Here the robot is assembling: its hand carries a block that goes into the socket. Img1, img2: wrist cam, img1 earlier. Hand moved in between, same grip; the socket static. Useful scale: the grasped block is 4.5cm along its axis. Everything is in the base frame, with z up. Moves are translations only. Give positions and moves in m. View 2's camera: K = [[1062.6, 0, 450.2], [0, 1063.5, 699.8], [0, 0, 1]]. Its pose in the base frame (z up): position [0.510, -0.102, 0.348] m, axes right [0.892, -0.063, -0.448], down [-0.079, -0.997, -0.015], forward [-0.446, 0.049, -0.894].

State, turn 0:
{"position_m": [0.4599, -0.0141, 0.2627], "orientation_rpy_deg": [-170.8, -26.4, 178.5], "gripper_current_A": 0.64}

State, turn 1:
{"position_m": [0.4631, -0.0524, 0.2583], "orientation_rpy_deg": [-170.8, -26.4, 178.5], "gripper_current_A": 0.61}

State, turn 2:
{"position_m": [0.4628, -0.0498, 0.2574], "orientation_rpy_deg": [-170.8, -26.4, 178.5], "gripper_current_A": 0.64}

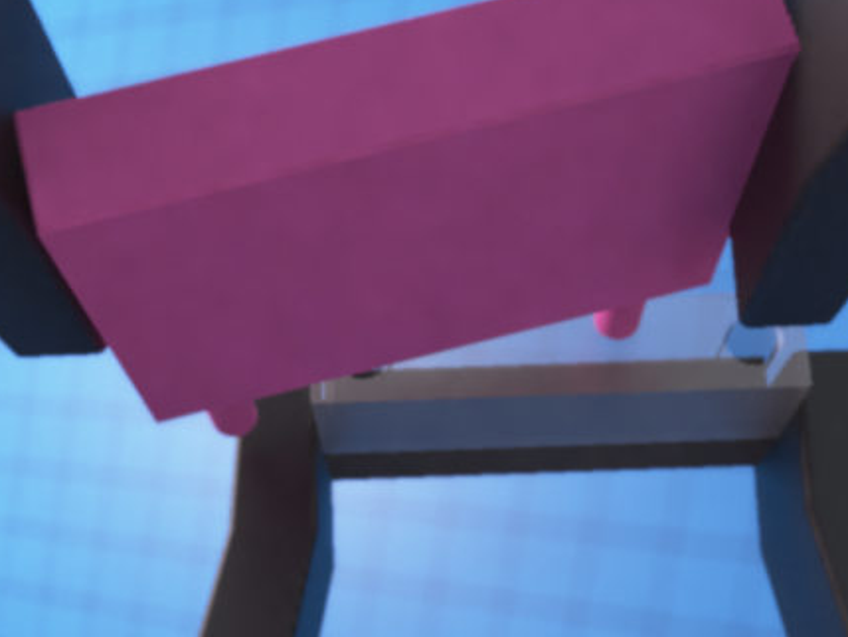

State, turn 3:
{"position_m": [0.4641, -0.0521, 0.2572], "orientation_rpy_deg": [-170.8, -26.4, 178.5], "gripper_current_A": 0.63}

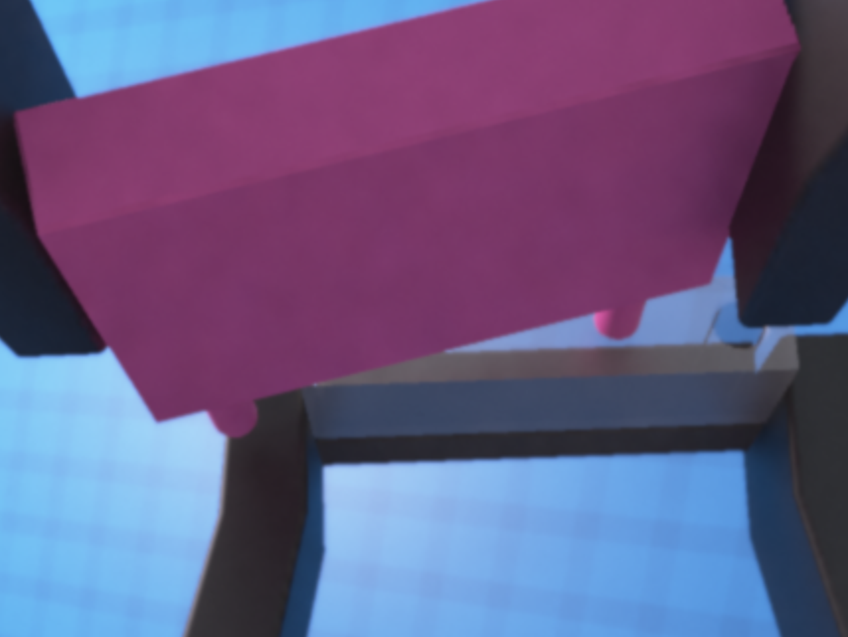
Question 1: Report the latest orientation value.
[-170.8, -26.4, 178.5]
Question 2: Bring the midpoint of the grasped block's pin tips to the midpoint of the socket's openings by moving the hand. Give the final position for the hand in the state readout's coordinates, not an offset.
[0.4766, -0.0476, 0.2492]
